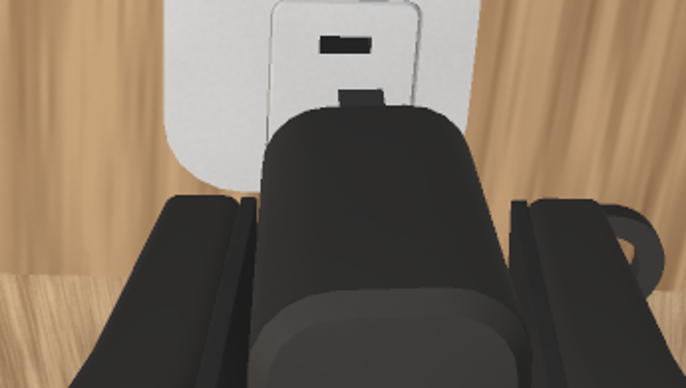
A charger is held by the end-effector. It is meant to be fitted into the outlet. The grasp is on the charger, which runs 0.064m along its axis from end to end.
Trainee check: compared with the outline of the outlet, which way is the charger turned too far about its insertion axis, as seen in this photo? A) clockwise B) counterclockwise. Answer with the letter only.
B
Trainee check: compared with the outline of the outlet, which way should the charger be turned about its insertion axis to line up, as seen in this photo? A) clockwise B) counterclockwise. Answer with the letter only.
A
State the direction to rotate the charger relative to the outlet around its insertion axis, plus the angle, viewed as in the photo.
clockwise, 3°
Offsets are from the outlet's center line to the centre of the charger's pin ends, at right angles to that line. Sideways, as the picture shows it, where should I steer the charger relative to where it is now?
Further left
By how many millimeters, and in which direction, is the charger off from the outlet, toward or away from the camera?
3.7 mm away from the camera
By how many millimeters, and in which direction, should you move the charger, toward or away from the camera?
3.7 mm toward the camera
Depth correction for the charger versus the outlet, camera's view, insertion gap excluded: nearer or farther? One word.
nearer
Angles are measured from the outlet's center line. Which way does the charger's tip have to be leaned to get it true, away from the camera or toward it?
Toward
